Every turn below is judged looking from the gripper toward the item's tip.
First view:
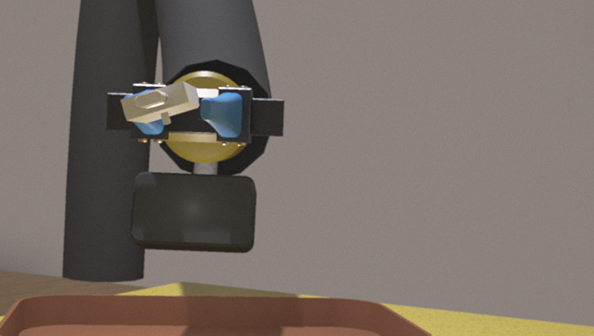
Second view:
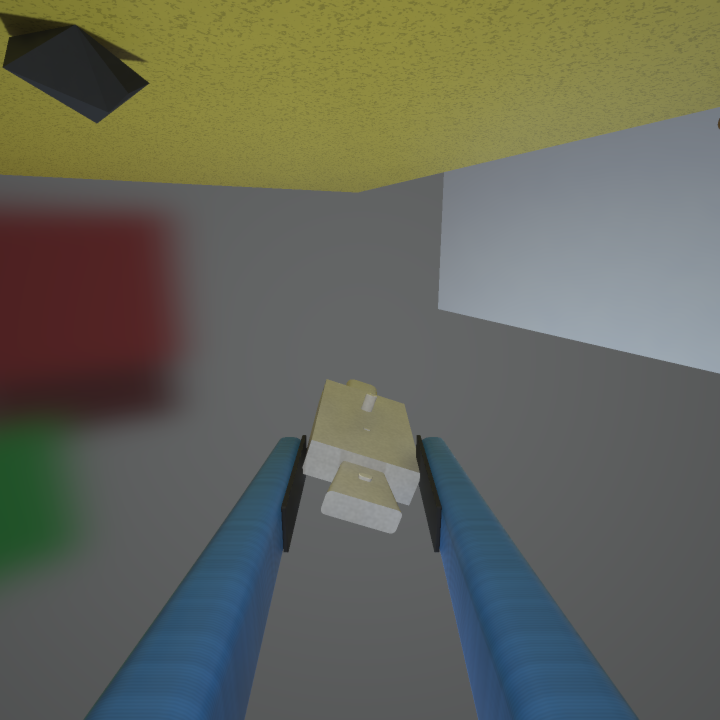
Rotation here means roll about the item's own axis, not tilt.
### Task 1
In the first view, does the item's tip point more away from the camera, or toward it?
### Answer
Toward
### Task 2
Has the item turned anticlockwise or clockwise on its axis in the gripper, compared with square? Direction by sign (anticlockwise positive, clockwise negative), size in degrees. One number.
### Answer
-18.7
